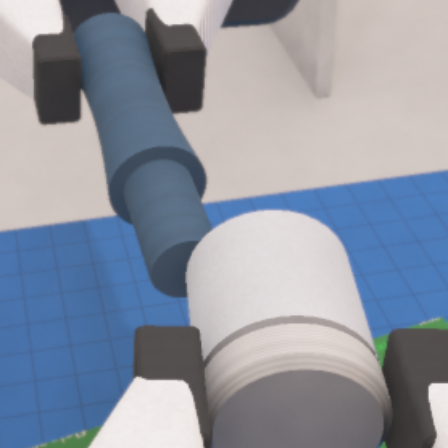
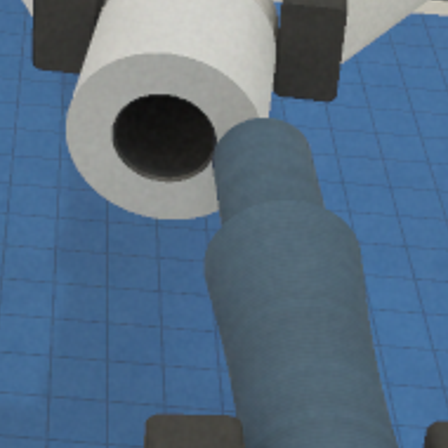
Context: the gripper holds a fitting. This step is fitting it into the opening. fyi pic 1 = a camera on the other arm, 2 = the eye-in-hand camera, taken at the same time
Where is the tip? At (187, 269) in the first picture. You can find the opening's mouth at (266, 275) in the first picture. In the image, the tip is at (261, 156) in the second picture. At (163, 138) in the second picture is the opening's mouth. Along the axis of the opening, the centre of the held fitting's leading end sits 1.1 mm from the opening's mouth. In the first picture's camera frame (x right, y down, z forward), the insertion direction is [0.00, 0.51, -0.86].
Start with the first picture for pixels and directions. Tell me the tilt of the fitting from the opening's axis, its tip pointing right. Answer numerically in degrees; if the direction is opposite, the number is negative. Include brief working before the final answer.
Tip at (187, 269)
50 mm back along its center line: (123, 93)
If it were straight, that would be at (170, 95)
The difference has a component of 45.4 px left
At about 5.31 px/mm, that's 45.4 / 5.31 = 8.5 mm
Its back end leans asin(8.5 / 50) = 10° that way, so its tip points right
So: +10
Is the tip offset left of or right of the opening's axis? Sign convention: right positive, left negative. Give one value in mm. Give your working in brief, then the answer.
Tip at (187, 269), opening at (266, 275)
Gap along the axis ≈ 1.1 mm
Pushed straight in, it lands at (188, 274)
Its miss has a component of 78.0 px left
Scale that way ≈ 6.85 px/mm
Offset = 78.0 / 6.85 = 11.4 mm
So: -11.4
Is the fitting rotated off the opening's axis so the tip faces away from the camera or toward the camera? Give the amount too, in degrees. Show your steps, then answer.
Tip at (187, 269)
50 mm back along its center line: (123, 93)
If it were straight, that would be at (170, 95)
The difference has a component of 10.8 px toward the camera
At about 4.58 px/mm, that's 10.8 / 4.58 = 2.4 mm
Its back end leans asin(2.4 / 50) = 3° that way, so its tip points away from the camera
So: Away, 3°
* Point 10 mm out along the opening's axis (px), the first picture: (258, 232)
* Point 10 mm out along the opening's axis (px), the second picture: (152, 187)
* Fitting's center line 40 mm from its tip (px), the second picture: (307, 395)
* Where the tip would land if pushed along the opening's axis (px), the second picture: (261, 151)
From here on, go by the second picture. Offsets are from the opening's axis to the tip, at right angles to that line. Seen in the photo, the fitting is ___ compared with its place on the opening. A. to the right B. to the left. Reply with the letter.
A
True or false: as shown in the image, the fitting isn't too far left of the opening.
True
